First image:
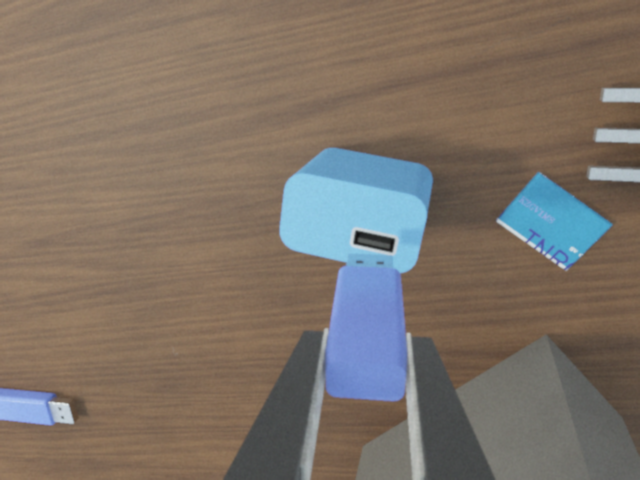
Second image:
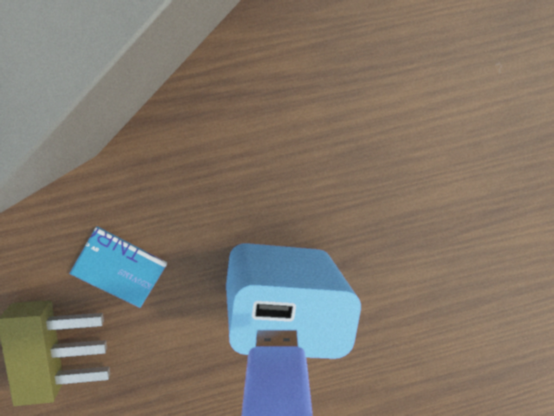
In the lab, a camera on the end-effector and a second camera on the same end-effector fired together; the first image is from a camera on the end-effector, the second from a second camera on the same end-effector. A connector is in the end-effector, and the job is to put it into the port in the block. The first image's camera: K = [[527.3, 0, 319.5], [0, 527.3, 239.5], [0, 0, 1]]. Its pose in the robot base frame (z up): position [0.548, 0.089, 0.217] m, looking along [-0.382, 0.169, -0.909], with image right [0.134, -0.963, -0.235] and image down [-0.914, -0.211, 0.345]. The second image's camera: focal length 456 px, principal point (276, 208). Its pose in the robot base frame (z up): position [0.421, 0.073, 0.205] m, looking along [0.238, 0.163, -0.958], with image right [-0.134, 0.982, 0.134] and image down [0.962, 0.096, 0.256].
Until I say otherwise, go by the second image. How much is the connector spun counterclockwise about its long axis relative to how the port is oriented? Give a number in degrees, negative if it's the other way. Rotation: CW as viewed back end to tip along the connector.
+8
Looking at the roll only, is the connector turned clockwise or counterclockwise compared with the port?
counterclockwise
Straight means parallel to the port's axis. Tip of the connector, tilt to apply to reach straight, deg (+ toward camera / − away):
3°
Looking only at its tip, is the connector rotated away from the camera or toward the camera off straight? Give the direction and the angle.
Away from the camera, 3°
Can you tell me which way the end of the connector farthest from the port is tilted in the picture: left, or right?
Left
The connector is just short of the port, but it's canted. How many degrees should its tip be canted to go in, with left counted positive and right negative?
+7°
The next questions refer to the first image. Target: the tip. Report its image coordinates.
(370, 261)
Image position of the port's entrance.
(374, 241)
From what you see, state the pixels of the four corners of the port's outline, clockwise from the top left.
(355, 229), (396, 238), (392, 253), (352, 244)
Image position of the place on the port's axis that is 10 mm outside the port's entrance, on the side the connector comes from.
(368, 253)
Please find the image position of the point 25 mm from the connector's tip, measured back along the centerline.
(368, 306)
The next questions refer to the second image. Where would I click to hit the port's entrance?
(274, 311)
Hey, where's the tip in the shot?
(277, 336)
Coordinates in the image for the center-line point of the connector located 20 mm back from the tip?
(277, 377)
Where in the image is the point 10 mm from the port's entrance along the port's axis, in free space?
(278, 326)
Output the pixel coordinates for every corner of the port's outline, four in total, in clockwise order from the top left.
(256, 303), (293, 305), (291, 319), (254, 316)
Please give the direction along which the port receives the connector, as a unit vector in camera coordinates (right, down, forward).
[-0.13, -0.26, 0.96]
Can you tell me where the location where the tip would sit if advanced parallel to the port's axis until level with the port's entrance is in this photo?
(270, 311)
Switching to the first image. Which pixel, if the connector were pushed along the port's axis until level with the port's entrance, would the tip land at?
(377, 241)
